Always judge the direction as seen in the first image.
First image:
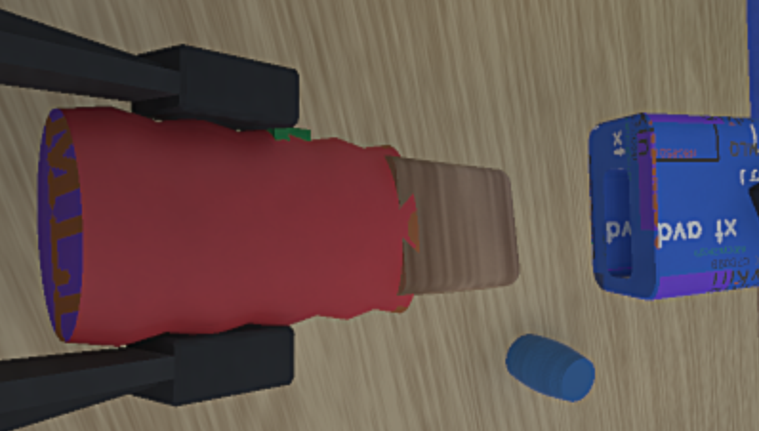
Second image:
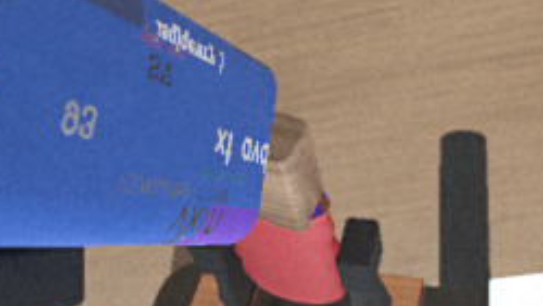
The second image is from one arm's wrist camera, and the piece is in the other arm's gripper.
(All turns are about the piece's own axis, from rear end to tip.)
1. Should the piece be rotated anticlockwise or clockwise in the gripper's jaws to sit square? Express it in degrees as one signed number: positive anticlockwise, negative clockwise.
-9.1
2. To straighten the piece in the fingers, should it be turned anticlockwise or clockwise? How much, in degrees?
9.1° clockwise
